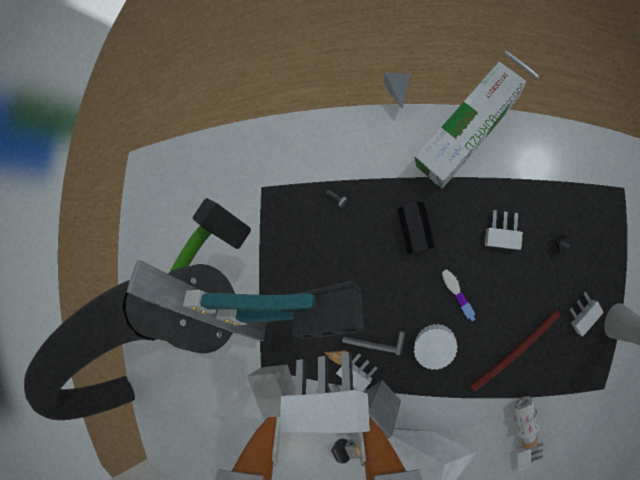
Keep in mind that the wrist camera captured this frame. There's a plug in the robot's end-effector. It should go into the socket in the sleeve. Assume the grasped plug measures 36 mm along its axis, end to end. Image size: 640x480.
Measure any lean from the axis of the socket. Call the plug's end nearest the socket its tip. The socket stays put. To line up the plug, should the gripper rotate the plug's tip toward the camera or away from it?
Rotate the tip 8° toward the camera.

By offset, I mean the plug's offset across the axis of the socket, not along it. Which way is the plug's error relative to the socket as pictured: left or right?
Left

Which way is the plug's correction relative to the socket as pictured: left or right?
Right

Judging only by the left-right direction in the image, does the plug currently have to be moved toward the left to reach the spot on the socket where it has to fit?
No
